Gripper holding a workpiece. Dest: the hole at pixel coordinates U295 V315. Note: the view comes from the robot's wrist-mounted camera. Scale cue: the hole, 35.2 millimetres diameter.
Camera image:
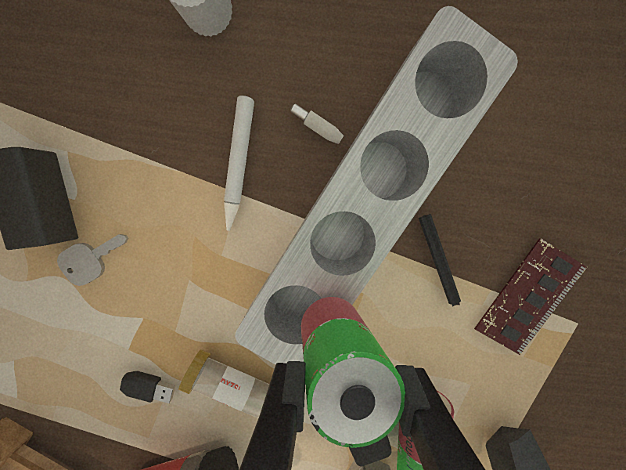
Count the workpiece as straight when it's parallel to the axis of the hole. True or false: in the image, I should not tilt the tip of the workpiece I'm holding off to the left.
True
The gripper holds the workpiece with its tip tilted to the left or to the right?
The tip is tilted to the left.
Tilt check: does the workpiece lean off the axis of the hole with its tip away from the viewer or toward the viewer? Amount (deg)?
5 degrees away
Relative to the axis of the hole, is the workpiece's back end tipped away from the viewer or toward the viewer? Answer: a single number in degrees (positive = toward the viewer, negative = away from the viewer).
5
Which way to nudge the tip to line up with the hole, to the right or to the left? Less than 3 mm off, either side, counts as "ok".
left
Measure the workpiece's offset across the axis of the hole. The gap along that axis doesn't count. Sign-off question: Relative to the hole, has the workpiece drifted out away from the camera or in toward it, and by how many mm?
Out away from the camera, 4.6 mm
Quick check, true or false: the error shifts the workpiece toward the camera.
False
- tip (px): (330, 325)
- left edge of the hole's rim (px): (264, 315)
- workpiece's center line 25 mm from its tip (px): (338, 347)
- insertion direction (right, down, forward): [0.00, -0.16, 0.99]
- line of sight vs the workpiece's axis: 24 degrees
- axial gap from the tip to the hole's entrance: 3.2 mm
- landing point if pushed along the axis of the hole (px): (330, 323)
